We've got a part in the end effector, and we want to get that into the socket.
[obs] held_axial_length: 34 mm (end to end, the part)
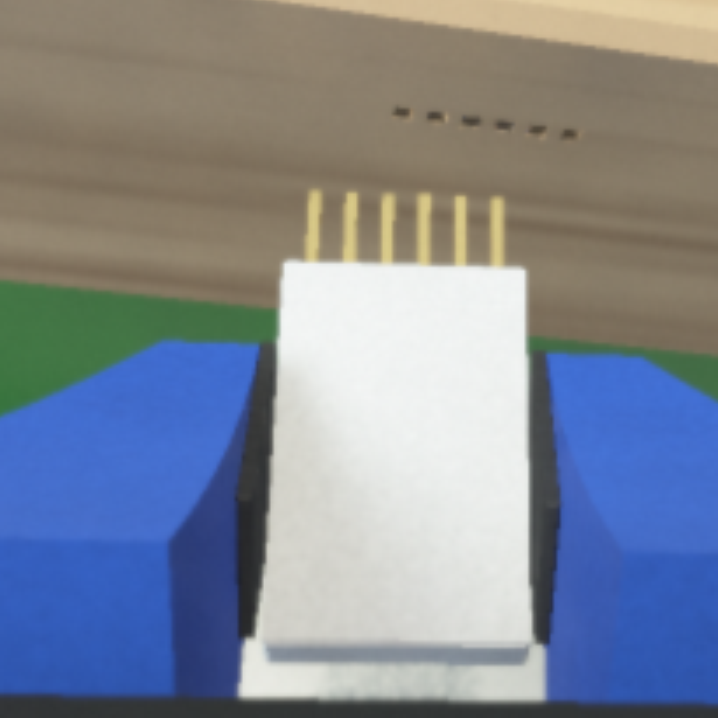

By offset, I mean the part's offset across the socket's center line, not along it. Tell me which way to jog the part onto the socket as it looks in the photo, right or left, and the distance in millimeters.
Right, 5.7 millimeters
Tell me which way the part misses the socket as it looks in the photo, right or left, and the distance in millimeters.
Left, 5.7 millimeters
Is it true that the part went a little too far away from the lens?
No
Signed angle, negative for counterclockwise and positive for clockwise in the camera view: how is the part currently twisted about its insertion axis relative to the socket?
-9°
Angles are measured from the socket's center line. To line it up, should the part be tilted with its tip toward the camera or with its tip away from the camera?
Tilt it 4° with its tip toward the camera.
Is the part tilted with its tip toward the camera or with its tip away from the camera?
It's tilted 4° with its tip away from the camera.
